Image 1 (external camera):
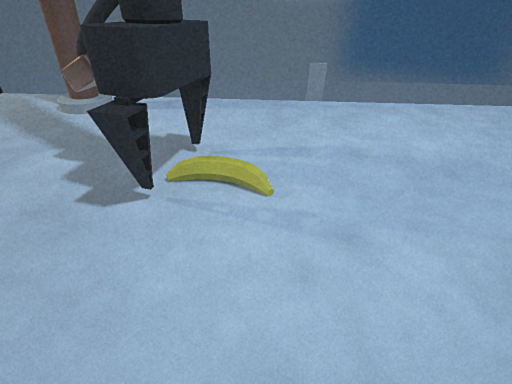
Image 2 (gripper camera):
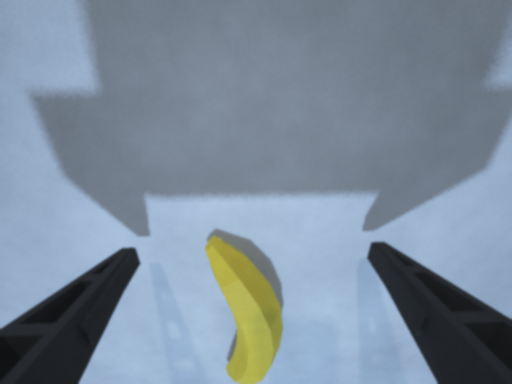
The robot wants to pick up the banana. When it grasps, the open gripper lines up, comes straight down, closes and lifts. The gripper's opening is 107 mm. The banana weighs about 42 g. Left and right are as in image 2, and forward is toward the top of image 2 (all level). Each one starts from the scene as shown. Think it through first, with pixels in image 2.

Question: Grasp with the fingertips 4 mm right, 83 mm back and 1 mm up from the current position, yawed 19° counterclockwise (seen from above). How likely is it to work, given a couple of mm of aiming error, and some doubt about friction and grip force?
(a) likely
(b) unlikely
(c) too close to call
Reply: Open fingertips: (184, 373) and (346, 337)
Their height above the table: 14 mm
Way in: clear.
The fingers overlap it by 10 mm from their tips.
They meet a corner or a slope.
That's too steep for friction to hold.
Answer: b

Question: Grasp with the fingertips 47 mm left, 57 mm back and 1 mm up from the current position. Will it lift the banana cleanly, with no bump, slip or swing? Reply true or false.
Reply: Open fingertips: (77, 334) and (265, 329)
Their height above the table: 14 mm
Way in: a finger hits the banana at (269, 349).
Answer: false
